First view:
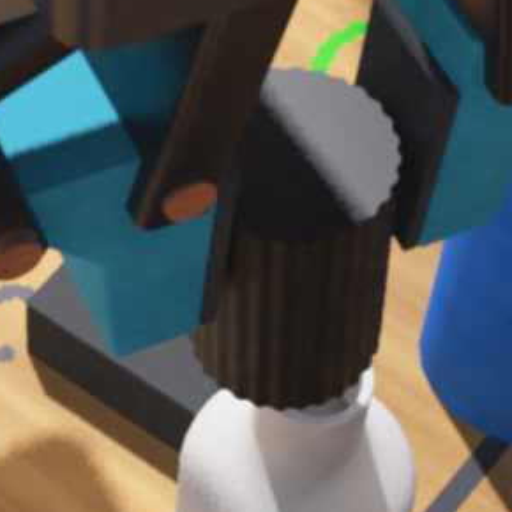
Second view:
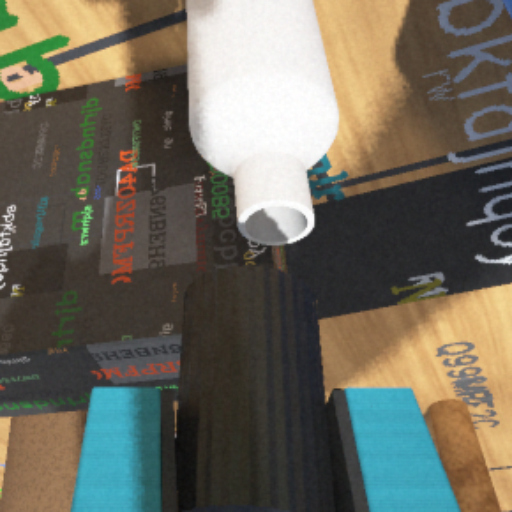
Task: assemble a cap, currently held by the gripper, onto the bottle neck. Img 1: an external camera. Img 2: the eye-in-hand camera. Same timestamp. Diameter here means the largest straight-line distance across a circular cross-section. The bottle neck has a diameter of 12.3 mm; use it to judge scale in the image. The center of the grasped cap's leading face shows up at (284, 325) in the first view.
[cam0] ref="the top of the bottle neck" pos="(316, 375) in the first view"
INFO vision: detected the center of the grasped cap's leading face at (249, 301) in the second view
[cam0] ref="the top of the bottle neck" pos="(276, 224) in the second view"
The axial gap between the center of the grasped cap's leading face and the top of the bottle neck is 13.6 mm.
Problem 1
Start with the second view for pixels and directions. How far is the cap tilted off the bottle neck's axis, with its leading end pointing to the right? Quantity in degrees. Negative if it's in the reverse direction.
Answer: 4

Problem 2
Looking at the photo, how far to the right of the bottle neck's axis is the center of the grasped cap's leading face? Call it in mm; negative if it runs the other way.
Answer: -5

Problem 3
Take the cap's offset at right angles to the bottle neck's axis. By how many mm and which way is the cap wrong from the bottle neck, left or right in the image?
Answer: 5 mm left
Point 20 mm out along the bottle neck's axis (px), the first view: (336, 270)
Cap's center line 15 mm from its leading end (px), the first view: (287, 243)
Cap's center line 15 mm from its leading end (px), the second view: (250, 404)
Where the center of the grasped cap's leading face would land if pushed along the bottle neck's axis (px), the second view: (243, 224)
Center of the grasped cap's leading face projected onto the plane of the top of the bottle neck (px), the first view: (273, 394)

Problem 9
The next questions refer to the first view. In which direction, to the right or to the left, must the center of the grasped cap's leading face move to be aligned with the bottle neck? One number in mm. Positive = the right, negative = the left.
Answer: 4

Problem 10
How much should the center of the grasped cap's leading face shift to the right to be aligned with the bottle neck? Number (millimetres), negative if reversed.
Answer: 4
